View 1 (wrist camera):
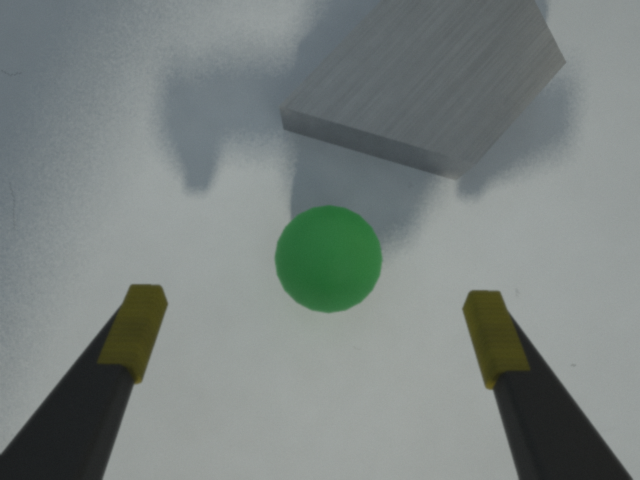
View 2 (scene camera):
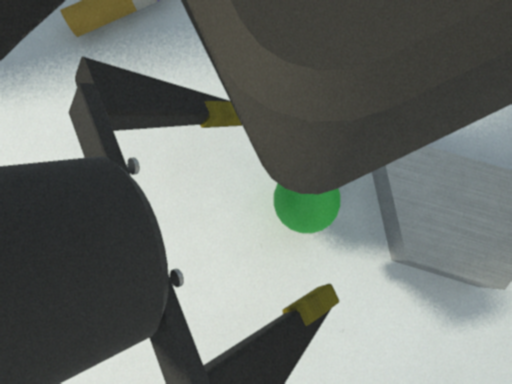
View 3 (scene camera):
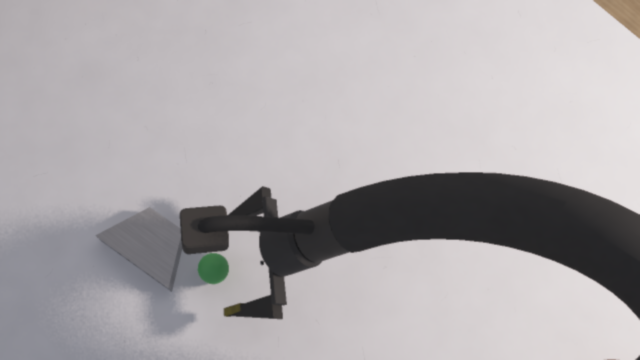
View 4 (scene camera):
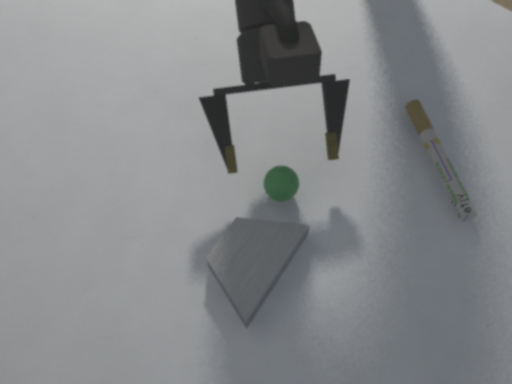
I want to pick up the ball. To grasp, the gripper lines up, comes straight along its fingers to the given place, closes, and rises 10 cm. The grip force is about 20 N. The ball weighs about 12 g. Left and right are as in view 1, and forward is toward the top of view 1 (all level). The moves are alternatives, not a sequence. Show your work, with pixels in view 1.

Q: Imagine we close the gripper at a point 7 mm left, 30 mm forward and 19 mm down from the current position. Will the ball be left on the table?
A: Open fingertips: (168, 206) and (422, 211)
Their height above the table: 9 mm
Way in: clear.
The fingers overlap it by 35 mm from their tips.
Width at the pads: 32 mm
Once gripped, the pads press on it about 15° from head-on.
Weight: about 12 g
Center of mass: (328, 258)
The pads can hold that.
Answer: No

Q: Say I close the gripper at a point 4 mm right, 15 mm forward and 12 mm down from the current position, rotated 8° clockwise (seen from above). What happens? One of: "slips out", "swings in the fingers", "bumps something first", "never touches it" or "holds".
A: Open fingertips: (196, 228) and (462, 269)
Their height above the table: 16 mm
Way in: clear.
The fingers overlap it by 20 mm from their tips.
Width at the pads: 33 mm
Once gripped, the pads press on it head-on.
Weight: about 12 g
Center of mass: (328, 258)
The pads can hold that.
Answer: holds

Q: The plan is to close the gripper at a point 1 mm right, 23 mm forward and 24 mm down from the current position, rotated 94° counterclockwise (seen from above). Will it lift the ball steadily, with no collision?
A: Open fingertips: (311, 112) and (325, 356)
Their height above the table: 4 mm
Way in: a finger hits the trapezoidal solid steel block at (390, 84).
Answer: No

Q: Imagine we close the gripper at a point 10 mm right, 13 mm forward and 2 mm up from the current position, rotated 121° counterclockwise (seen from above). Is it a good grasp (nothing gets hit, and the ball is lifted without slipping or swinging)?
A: Open fingertips: (275, 127) and (428, 385)
Their height above the table: 29 mm
Way in: clear.
The fingers overlap it by 5 mm from their tips.
They meet a corner or a slope.
That's too steep for friction to hold.
Answer: No
